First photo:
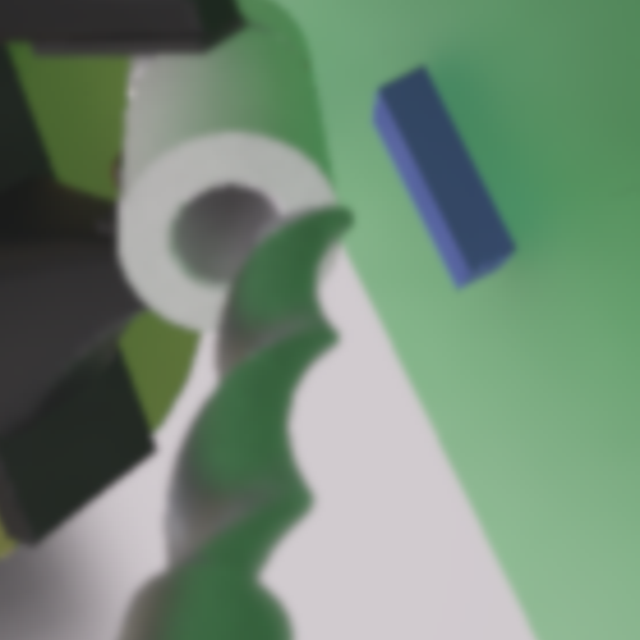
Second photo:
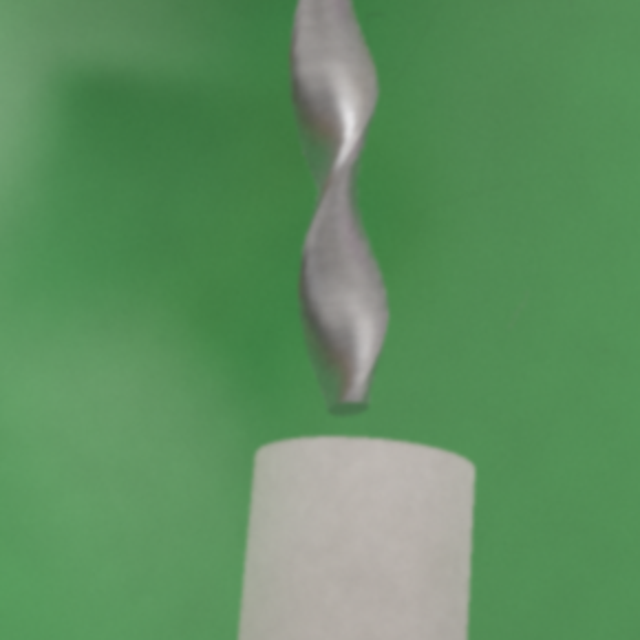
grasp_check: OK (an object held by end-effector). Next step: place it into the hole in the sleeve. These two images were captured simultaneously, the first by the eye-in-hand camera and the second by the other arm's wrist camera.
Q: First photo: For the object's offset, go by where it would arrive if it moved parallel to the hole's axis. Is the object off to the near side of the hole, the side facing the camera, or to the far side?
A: near
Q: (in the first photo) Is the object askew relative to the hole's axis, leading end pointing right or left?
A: right
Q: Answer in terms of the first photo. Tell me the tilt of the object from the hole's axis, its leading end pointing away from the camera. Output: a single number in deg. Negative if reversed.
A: 5
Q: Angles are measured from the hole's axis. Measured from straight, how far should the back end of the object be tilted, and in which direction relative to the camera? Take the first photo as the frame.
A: 5°, away from the camera
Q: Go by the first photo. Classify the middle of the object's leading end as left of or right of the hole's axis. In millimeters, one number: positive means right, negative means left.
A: 4.8
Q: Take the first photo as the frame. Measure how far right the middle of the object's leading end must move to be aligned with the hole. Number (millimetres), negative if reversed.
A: -4.8
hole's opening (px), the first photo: (229, 237)
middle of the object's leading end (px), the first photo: (302, 232)
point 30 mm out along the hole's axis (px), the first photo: (243, 493)
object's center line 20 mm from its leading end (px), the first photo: (269, 373)
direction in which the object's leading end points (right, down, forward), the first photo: [0.21, -0.53, 0.82]
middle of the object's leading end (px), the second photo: (347, 409)
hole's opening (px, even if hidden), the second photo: (364, 465)
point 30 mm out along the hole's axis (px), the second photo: (391, 78)
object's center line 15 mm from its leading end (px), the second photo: (339, 218)
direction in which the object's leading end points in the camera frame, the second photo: [0.04, 1.00, -0.03]
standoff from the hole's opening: 5.5 mm
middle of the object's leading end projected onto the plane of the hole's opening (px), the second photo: (342, 478)
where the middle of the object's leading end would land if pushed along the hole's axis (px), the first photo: (297, 195)
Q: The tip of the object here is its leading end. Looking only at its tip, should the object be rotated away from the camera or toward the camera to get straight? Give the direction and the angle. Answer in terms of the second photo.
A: Toward the camera, 7°
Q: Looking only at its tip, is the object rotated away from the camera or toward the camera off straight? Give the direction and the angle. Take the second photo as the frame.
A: Away from the camera, 7°
